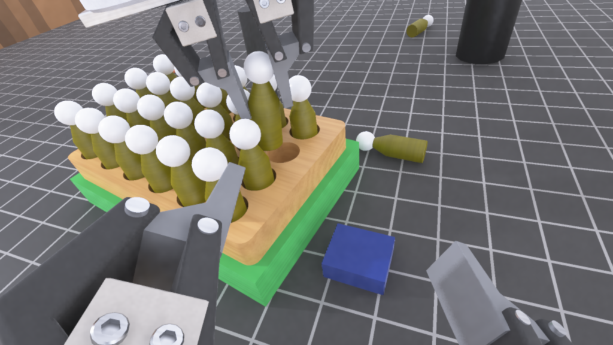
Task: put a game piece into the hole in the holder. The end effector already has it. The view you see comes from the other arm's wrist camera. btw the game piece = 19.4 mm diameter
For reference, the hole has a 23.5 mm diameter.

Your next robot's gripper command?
Swing the game piece's top 6° to the left, pivoting on its lower end. Shift the game piece 8.4 mm to the right. Then push it straight in.

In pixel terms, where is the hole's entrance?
[283, 152]

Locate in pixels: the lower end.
[268, 142]

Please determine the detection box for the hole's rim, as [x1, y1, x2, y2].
[266, 142, 299, 163]

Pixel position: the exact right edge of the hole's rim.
[299, 148]

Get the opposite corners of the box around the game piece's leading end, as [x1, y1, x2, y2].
[255, 135, 282, 151]

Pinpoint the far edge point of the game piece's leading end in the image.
[267, 135]

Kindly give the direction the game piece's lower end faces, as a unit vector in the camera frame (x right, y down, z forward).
[0.02, 0.75, 0.66]

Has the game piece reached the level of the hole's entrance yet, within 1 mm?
No

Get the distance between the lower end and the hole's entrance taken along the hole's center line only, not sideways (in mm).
10.4 mm

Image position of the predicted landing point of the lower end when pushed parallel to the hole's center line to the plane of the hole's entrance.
[271, 154]

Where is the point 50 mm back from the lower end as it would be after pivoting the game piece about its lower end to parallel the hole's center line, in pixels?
[251, 72]
